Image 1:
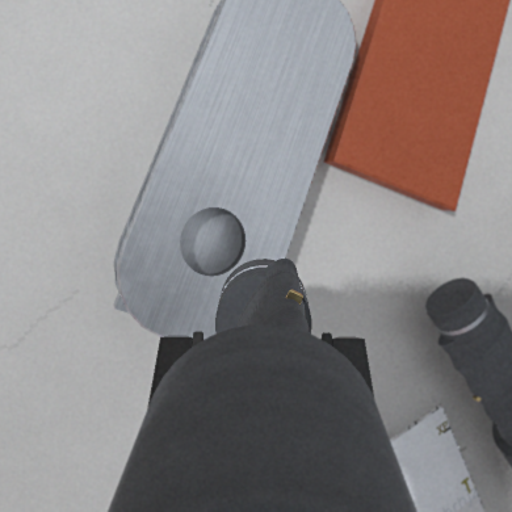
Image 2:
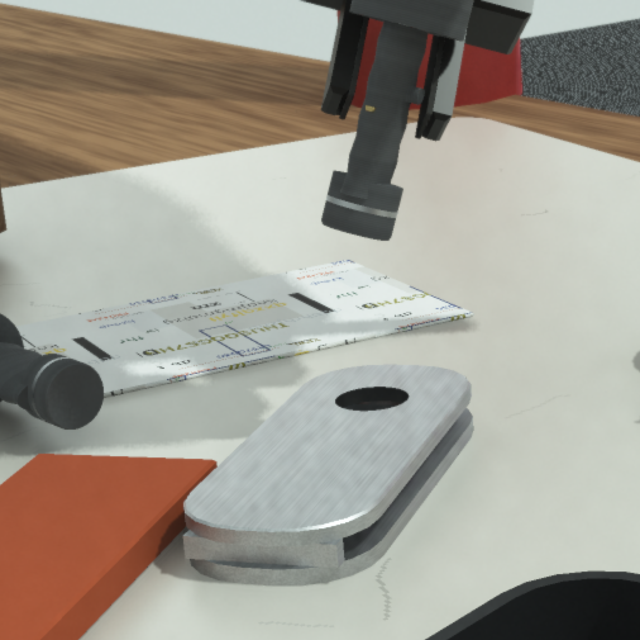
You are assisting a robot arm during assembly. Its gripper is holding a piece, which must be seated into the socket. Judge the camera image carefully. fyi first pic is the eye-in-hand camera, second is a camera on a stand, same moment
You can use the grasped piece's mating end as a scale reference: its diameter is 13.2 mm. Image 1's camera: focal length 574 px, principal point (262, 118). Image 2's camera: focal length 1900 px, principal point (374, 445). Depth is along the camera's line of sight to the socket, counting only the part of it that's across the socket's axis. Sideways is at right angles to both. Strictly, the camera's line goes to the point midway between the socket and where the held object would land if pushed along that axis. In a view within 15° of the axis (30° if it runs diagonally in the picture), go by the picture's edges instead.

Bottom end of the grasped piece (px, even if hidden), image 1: (263, 300)
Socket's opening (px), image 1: (213, 241)
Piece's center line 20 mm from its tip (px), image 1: (263, 356)
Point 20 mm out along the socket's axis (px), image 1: (241, 252)
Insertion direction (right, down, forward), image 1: [-0.32, 0.11, 0.94]
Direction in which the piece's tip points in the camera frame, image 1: [0.00, -0.01, 1.00]
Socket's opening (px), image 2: (371, 398)
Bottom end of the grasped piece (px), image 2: (355, 232)
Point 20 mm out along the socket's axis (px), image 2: (363, 294)
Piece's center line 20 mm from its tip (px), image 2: (382, 124)
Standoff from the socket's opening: 30.1 mm
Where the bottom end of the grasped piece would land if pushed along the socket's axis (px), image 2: (367, 388)
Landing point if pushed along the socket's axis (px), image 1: (215, 271)

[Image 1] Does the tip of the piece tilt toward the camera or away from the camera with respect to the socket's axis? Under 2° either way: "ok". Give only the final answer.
Away

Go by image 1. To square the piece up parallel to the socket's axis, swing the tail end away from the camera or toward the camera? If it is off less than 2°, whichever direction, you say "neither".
Away

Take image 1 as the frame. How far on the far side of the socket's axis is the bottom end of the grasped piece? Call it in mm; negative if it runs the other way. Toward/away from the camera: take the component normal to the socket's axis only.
3.1

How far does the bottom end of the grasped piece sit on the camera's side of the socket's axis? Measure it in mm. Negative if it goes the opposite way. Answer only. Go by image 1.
-3.1

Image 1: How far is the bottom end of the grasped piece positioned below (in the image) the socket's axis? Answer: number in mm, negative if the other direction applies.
5.2

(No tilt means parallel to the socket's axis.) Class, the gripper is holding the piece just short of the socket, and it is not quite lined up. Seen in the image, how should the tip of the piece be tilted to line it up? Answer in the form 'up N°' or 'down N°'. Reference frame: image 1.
down 15°

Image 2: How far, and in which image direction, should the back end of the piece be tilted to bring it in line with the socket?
19° to the left

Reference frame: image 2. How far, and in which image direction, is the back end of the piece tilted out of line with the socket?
19° to the right
